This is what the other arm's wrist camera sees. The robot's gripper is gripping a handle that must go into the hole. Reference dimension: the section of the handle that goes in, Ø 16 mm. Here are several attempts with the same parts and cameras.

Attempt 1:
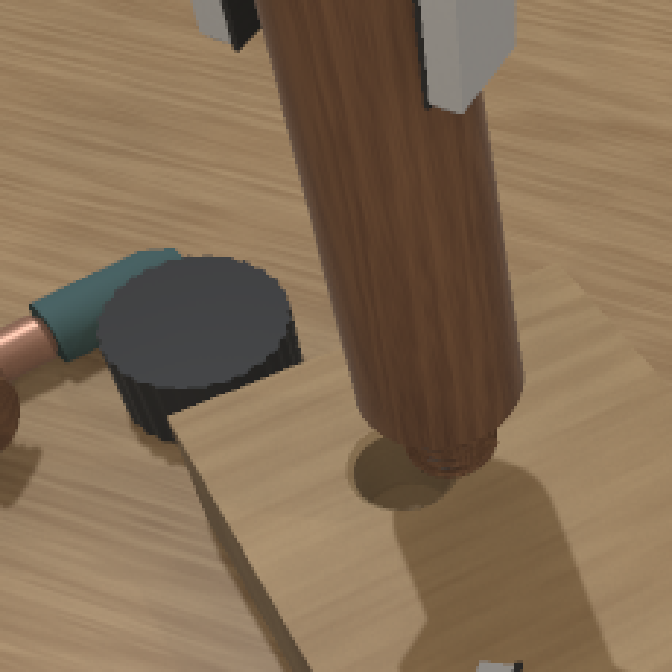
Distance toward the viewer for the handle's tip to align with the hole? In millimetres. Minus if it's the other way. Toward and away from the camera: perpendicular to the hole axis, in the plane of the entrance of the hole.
-2.2
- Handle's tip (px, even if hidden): [451, 442]

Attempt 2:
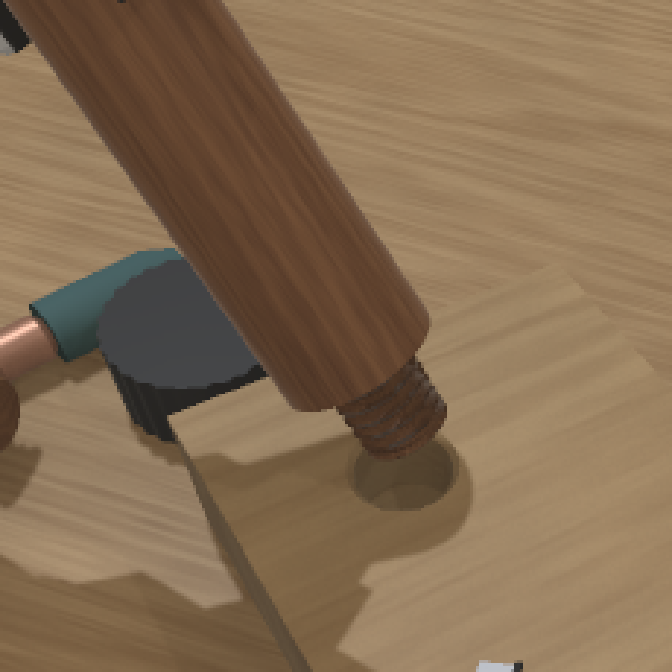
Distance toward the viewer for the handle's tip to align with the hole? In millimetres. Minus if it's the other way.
+0.2
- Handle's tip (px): [408, 430]

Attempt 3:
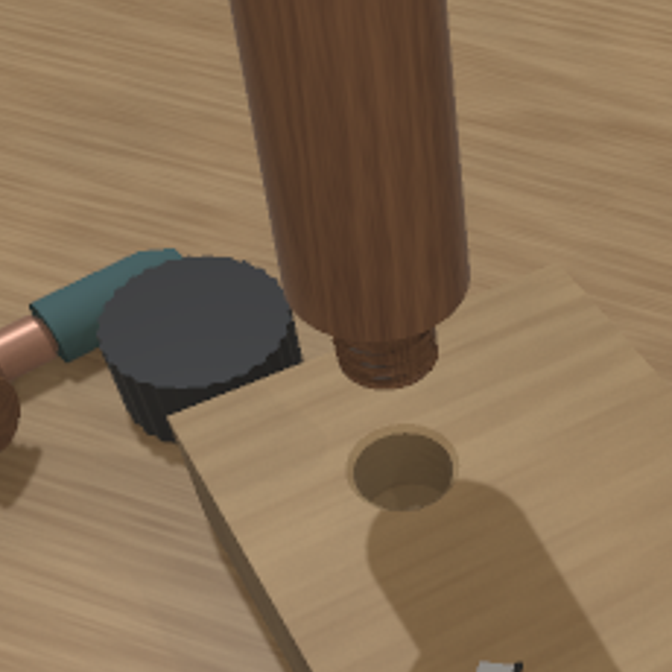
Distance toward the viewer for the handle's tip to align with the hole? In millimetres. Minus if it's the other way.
0.0
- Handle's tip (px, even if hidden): [387, 355]
